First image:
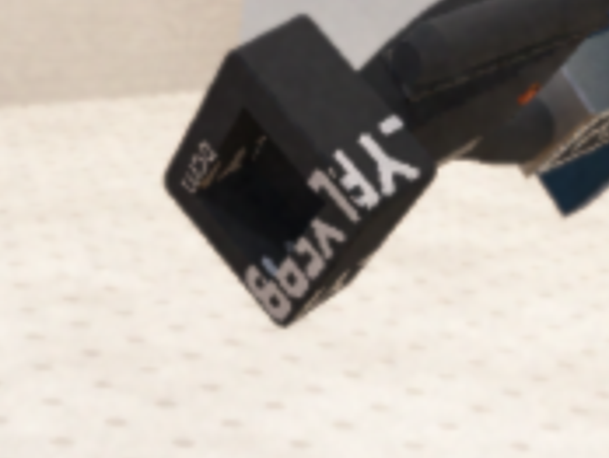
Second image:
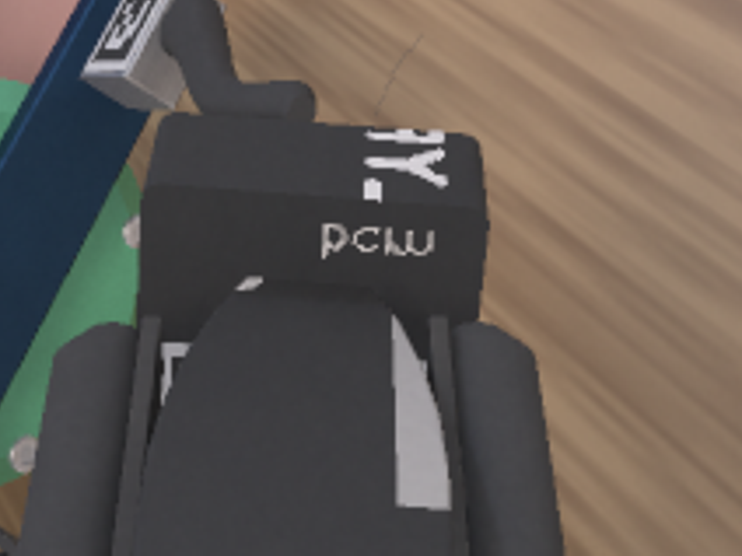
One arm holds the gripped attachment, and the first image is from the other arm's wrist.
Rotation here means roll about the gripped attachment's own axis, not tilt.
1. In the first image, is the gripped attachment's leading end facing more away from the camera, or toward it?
Toward

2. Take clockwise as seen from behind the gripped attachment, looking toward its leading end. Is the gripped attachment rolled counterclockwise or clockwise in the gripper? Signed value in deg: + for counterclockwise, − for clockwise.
-4
